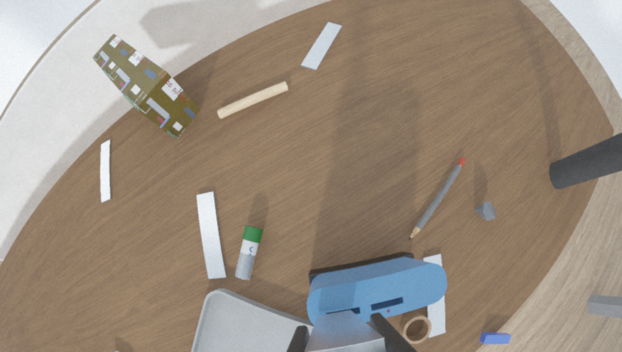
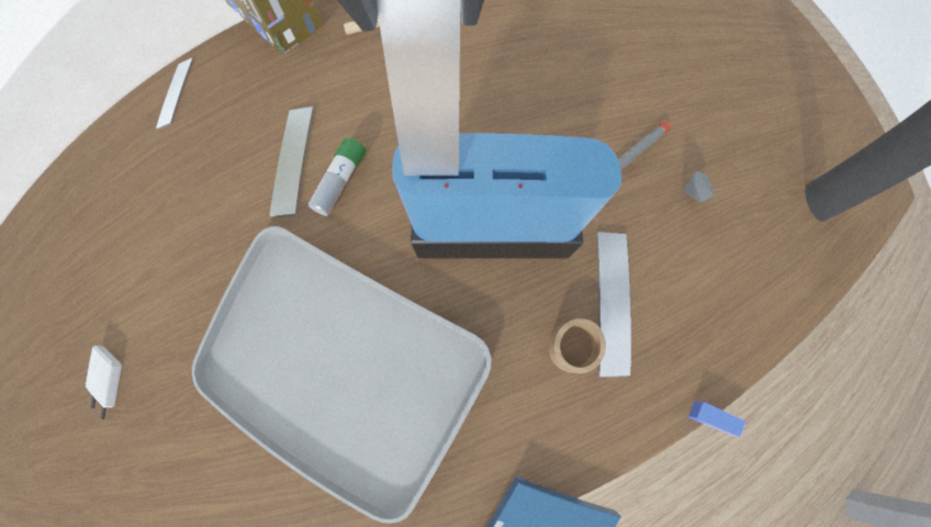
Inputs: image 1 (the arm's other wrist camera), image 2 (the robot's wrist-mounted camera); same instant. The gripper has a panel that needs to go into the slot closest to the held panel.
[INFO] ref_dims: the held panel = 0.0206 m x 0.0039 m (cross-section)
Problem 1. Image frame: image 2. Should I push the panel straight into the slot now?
No. Tilt the panel's tail end 3° left and 12° closer to the camera, pivoting on its tip. Shift the panel 5.6 mm right and 0.9 mm closer to the camera. Then slide it straight in.
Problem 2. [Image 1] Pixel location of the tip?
[334, 315]
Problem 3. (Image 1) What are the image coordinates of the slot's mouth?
[343, 313]
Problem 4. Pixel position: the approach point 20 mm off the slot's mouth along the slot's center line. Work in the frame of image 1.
[346, 324]
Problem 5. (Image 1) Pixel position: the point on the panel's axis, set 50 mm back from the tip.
[338, 328]
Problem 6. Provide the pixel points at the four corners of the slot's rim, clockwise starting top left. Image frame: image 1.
[325, 312], [359, 306], [360, 313], [326, 319]
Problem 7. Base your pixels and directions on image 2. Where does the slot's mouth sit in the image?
[446, 173]
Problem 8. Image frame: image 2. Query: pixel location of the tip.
[431, 171]
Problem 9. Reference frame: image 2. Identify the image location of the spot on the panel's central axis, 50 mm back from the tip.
[422, 59]
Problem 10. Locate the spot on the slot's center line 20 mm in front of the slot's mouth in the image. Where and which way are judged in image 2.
[443, 146]
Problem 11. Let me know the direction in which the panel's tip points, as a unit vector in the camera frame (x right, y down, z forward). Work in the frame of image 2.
[-0.02, 0.44, 0.90]
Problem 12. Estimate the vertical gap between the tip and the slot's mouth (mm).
2.0 mm
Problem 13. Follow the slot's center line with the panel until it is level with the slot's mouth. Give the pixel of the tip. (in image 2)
[432, 174]
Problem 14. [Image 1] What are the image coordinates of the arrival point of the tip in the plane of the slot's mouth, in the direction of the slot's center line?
[334, 314]
